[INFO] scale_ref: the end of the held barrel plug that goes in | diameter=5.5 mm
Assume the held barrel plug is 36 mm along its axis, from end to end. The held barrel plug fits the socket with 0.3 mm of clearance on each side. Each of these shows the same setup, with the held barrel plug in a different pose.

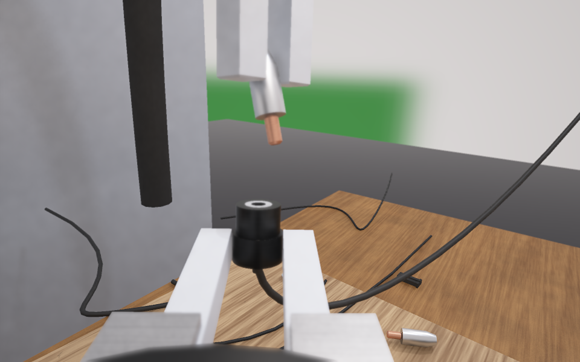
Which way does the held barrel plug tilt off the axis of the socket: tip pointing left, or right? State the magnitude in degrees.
right, 11°

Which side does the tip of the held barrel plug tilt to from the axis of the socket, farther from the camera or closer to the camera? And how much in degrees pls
closer, 12°

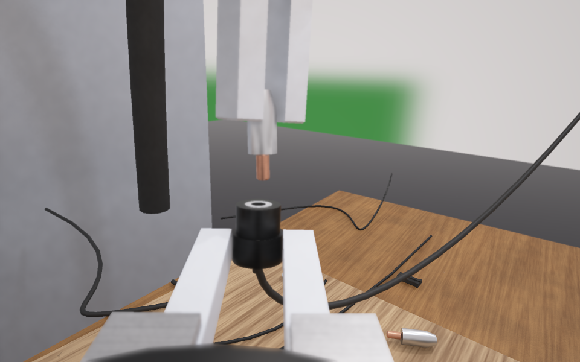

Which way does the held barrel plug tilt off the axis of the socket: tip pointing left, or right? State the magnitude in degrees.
right, 2°

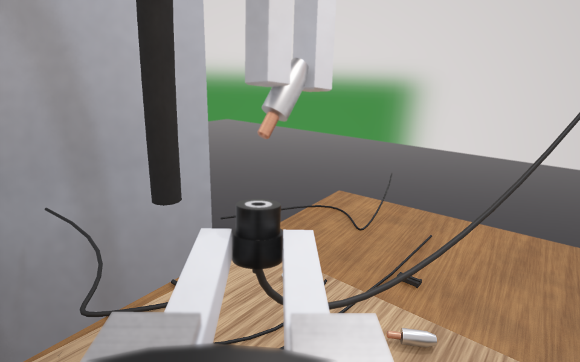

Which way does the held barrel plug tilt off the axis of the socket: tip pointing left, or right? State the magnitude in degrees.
left, 26°

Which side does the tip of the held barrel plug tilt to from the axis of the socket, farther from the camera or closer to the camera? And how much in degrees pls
closer, 18°

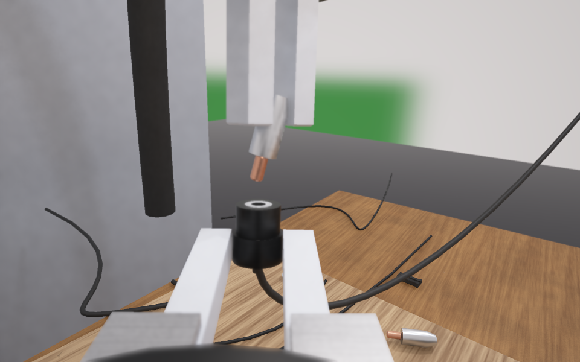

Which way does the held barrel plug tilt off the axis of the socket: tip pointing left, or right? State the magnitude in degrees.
left, 14°

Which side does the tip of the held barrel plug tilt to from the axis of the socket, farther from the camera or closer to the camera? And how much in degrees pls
farther, 2°
